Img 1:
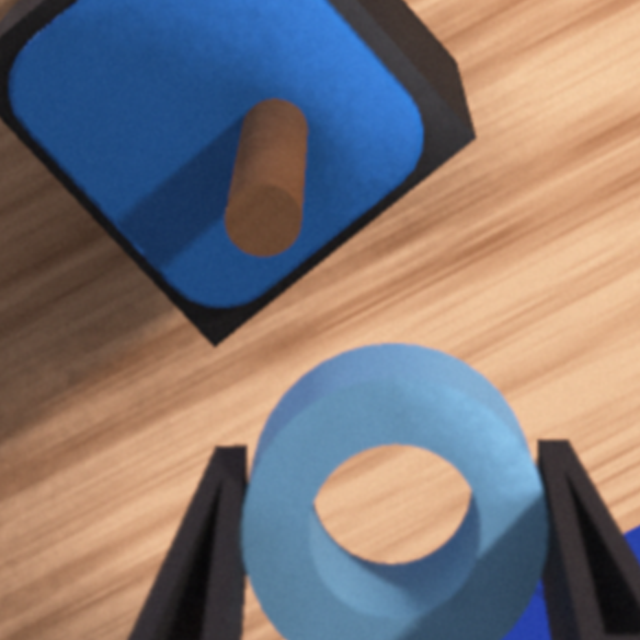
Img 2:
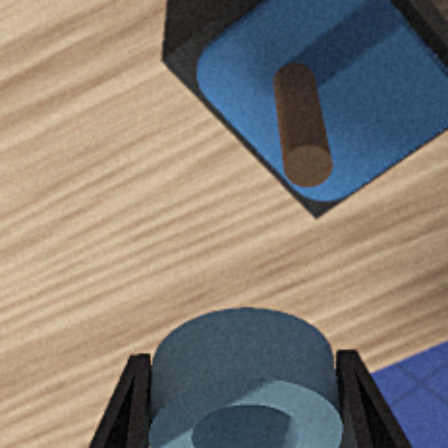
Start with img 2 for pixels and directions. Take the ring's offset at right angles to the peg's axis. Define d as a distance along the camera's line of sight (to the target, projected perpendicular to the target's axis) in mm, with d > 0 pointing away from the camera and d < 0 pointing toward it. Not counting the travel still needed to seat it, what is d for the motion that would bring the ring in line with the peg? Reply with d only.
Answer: 4.8
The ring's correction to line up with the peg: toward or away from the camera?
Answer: Away
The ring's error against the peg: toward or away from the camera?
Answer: Toward
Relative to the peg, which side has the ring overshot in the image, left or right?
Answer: Left
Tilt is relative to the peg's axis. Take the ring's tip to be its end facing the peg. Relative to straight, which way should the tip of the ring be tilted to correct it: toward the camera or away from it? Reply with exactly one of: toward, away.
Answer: away
